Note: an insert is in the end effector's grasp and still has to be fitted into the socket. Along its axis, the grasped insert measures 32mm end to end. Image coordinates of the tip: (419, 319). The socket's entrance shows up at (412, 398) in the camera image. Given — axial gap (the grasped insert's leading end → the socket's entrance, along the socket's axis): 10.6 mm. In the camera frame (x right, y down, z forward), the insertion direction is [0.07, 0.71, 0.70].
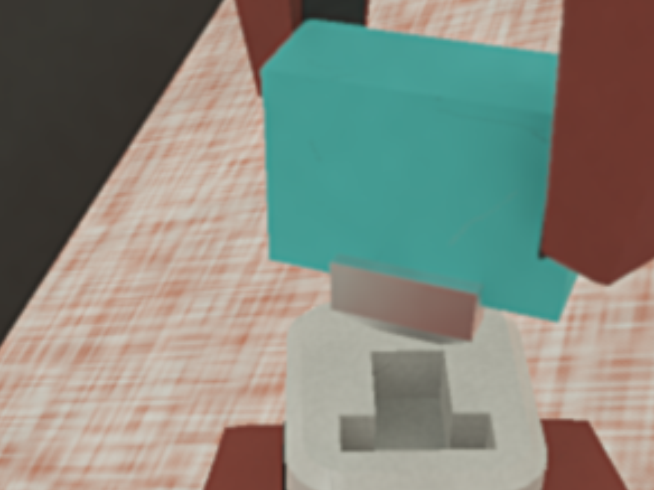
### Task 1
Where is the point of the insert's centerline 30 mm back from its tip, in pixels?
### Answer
(437, 83)
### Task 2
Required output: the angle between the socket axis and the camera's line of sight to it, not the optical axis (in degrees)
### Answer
48°
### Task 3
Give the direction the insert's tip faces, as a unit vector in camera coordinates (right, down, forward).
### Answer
[0.06, 0.73, 0.69]
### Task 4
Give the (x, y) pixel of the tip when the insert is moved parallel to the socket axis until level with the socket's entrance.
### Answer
(415, 385)
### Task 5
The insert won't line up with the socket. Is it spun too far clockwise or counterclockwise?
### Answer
It's spun 23° too far clockwise.
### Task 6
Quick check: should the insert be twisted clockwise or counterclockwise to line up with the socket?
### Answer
counterclockwise
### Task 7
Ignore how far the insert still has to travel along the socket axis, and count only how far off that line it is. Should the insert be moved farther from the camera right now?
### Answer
No
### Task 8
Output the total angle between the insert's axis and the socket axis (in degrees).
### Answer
1°
